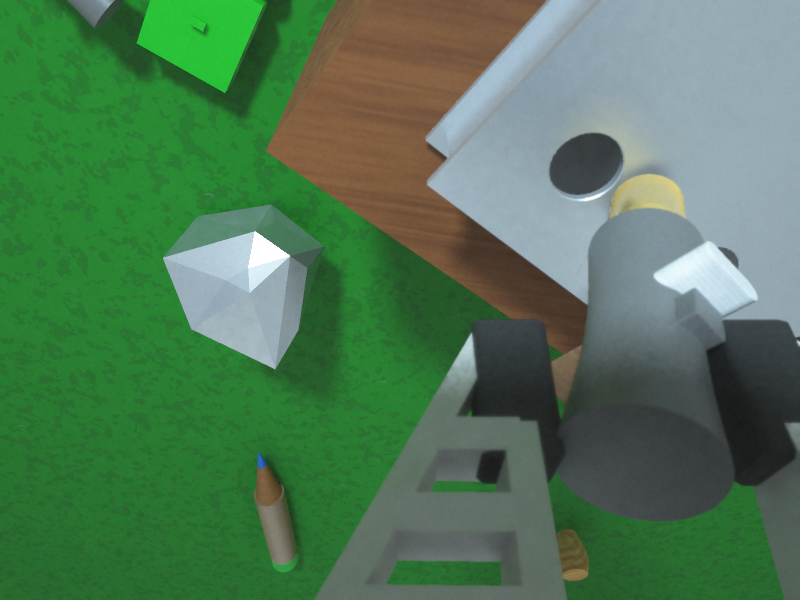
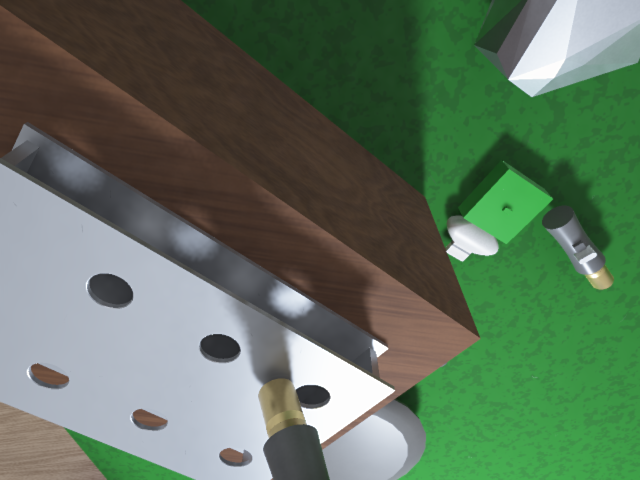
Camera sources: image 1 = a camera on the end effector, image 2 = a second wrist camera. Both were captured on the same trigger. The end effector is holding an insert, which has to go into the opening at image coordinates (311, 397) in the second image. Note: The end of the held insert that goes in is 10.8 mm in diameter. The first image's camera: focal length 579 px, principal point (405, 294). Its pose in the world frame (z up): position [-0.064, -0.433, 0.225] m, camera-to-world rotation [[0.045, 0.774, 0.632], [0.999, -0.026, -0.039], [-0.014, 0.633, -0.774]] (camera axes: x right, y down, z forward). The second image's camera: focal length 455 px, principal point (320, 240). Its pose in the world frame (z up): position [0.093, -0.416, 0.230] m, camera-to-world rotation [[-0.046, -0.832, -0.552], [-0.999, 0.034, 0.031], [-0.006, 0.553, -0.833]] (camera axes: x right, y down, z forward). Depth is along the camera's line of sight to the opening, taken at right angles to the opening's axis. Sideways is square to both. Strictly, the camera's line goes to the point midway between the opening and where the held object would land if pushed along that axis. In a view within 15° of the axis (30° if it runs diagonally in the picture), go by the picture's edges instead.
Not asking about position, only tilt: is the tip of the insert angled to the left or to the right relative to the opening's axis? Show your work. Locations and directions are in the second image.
Tip at (275, 390)
20 mm back along its center line: (294, 454)
If it were straight, that would be at (269, 455)
The difference has a component of 25.3 px to the right
At about 3.92 px/mm, that's 25.3 / 3.92 = 6.5 mm
Its tail end leans asin(6.5 / 20) = 19° that way, so its tip points to the left
Final answer: left
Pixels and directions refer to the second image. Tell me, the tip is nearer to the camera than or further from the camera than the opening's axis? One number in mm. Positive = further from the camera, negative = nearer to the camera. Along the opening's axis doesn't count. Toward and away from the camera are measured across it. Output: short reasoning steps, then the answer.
The second image: tip at (275, 390), opening at (311, 397)
The first image: tip at (646, 204), opening at (586, 168)
Let g be the gap along the axis, d the offset away from the second image's camera, and s the offset to the right in the second image
s ≈ -10.6 mm
In the second image it looks -1.7 mm out along the axis: 0.79 g + 0.61 d + 0.03 s = -1.7
In the first image it looks 9.6 mm out along the axis: 0.52 g - 0.68 d - 0.52 s = 9.6
Solving: g = 1.8 mm, d = -4.6 mm
Final answer: -4.6
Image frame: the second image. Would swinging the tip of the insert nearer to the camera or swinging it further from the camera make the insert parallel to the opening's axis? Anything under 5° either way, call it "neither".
neither
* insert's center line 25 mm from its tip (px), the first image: (643, 291)
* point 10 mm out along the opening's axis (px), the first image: (602, 200)
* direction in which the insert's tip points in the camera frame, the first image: [0.33, -0.55, 0.76]
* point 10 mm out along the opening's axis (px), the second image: (310, 426)
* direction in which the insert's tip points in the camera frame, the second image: [-0.31, -0.57, 0.76]
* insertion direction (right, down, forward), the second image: [0.01, -0.55, 0.83]
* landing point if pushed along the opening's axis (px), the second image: (276, 385)
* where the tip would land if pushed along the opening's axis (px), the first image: (643, 198)
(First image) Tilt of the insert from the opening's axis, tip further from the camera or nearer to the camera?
further
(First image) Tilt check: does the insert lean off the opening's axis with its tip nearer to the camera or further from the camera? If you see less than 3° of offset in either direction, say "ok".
further
